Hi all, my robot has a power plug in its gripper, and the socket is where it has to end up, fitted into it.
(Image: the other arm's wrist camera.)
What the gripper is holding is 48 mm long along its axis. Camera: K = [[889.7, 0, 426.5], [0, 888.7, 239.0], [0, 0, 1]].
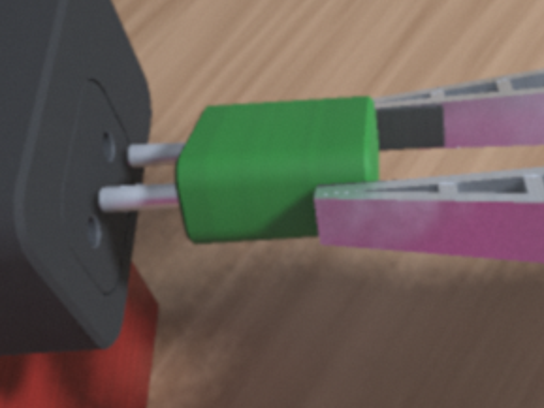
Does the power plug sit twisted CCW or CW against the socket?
It sits twisted 29.0° CW.
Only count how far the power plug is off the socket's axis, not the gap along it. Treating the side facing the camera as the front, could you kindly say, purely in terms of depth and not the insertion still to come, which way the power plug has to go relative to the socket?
Toward the front
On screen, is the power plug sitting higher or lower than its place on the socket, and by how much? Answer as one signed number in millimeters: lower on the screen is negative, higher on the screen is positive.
+1.6 mm
